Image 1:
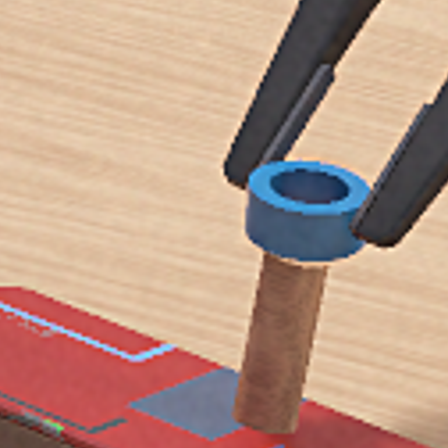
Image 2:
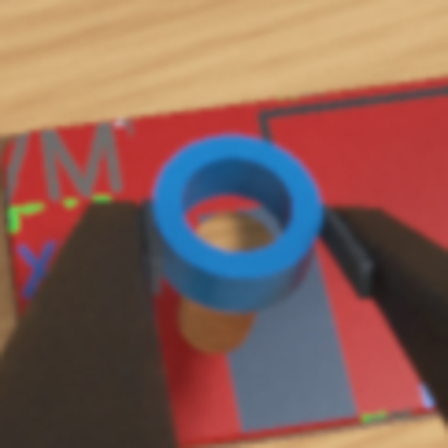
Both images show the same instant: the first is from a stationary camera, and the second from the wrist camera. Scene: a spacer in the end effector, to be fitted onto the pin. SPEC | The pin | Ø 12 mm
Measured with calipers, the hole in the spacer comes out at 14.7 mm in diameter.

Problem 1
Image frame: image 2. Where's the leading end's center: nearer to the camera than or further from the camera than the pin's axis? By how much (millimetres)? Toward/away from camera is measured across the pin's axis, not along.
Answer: 0 mm

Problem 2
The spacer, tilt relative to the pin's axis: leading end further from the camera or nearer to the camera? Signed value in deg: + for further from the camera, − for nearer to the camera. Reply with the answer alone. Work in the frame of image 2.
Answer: -10

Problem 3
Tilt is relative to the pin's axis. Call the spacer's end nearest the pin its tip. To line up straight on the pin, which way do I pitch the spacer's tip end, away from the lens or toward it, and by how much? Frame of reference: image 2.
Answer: Away from the lens, 10°

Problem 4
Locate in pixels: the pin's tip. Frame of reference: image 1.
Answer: [297, 255]

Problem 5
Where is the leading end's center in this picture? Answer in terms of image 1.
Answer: [305, 235]

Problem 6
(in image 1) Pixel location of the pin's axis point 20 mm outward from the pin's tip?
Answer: [318, 149]

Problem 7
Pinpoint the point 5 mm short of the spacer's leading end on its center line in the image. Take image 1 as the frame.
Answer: [307, 209]

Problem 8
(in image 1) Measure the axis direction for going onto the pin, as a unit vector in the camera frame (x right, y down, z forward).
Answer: [-0.18, 0.97, 0.15]

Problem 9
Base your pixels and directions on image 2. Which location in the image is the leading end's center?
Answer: [231, 241]

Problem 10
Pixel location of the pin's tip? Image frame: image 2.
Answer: [234, 251]

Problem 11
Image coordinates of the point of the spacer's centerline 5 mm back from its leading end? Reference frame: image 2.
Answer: [234, 222]

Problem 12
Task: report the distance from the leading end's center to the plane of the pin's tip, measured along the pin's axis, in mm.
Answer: 4

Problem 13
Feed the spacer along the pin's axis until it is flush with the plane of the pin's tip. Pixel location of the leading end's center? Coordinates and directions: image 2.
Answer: [228, 251]

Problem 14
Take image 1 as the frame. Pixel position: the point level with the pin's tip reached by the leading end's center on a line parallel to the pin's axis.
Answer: [300, 256]
